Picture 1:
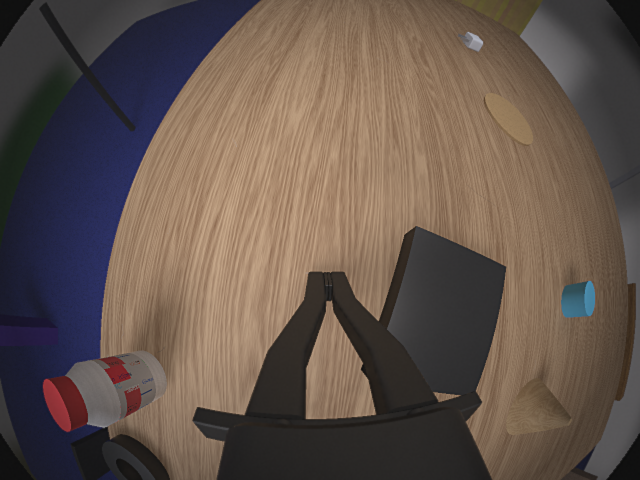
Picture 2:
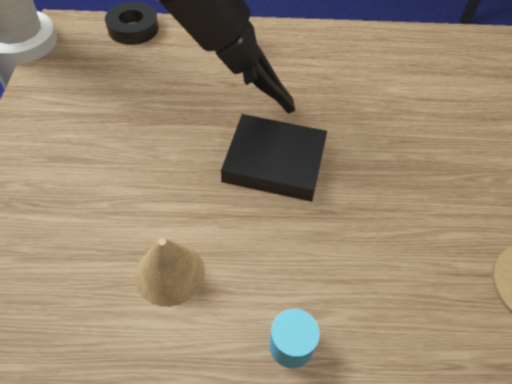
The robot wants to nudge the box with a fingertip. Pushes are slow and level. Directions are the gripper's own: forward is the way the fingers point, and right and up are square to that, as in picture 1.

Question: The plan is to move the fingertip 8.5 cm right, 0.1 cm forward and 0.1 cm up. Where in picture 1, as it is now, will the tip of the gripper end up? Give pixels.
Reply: (448, 272)

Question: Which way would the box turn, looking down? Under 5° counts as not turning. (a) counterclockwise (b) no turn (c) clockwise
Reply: c

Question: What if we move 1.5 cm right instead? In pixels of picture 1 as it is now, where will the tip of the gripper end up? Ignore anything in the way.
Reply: (351, 278)

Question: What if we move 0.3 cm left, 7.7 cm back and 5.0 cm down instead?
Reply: (325, 438)

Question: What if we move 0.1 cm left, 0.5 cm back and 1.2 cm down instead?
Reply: (324, 300)
